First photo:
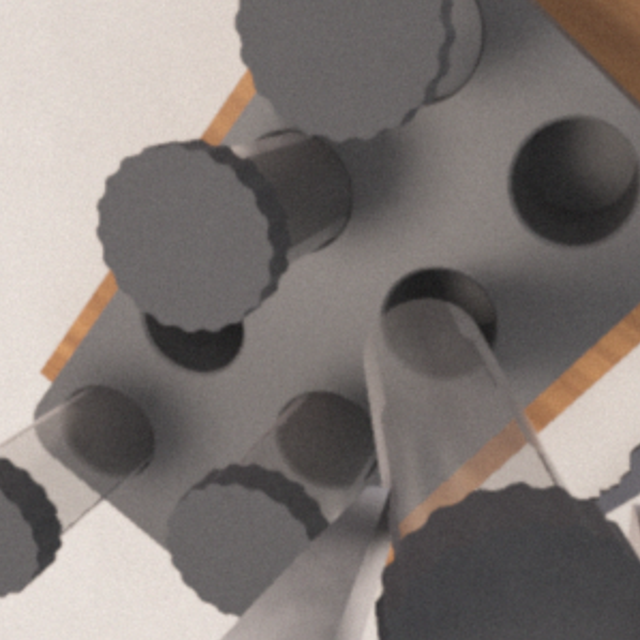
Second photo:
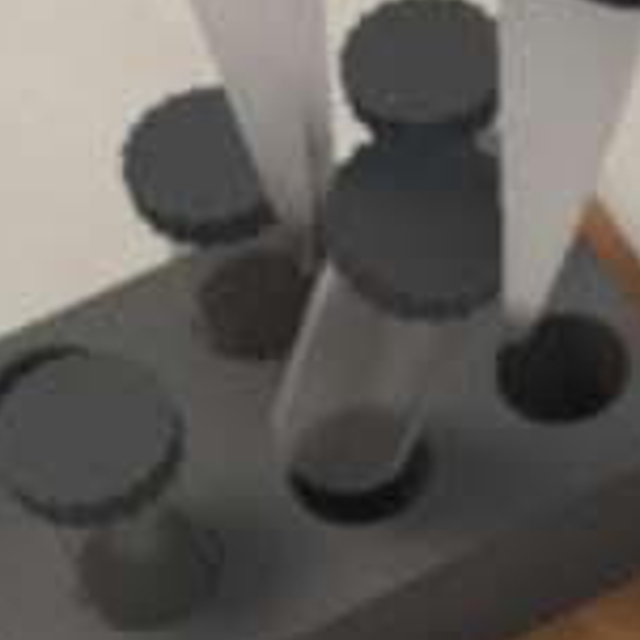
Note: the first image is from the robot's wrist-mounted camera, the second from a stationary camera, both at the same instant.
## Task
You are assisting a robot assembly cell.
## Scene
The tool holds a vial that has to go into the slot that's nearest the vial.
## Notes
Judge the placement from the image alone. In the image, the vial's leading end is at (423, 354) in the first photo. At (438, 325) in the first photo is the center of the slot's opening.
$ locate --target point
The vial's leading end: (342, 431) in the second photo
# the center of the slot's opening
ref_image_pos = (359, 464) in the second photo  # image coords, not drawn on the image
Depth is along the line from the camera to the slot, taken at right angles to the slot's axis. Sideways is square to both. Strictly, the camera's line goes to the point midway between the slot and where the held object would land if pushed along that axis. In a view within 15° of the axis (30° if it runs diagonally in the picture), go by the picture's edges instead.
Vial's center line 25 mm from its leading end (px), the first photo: (441, 405)
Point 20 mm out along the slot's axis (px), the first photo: (417, 356)
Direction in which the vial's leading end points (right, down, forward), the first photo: [-0.17, -0.36, 0.92]
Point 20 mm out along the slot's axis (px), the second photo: (340, 407)
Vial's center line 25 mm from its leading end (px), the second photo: (364, 374)
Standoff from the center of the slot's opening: 14.3 mm
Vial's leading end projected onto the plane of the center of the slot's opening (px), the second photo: (355, 471)
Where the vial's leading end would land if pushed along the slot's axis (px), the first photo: (438, 332)
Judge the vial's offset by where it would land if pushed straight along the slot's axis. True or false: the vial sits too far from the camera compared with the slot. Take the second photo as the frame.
False
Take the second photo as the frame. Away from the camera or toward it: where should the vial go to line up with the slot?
Away from it
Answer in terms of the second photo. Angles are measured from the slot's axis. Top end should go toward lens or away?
away
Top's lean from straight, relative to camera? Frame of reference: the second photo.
14° toward the camera.
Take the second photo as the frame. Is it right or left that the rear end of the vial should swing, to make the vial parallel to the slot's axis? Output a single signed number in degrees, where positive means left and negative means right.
16
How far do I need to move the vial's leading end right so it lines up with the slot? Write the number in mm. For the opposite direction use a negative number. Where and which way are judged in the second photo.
1.1
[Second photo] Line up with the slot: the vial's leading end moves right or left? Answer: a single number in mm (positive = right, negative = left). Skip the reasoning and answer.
1.1
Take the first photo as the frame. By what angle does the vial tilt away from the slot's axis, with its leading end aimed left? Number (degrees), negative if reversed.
21
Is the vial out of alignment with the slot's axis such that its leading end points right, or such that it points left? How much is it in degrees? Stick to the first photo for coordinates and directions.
21° left
